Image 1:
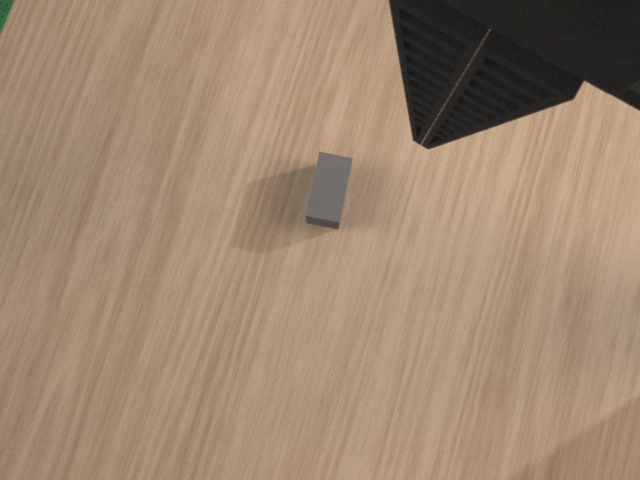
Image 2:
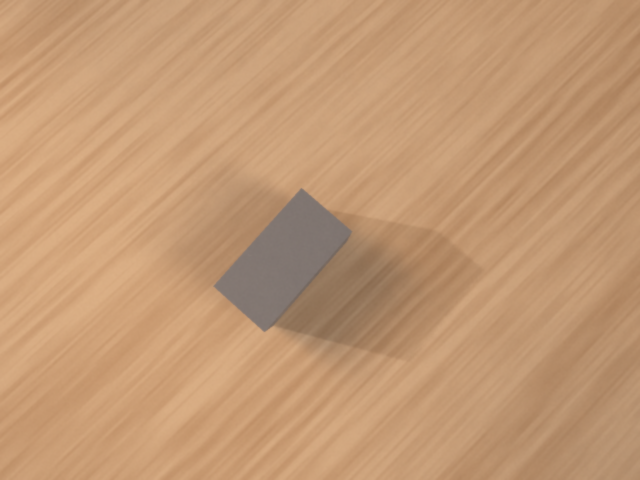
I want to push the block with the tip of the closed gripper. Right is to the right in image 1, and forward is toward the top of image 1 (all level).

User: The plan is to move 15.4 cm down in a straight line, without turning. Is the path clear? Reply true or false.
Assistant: false
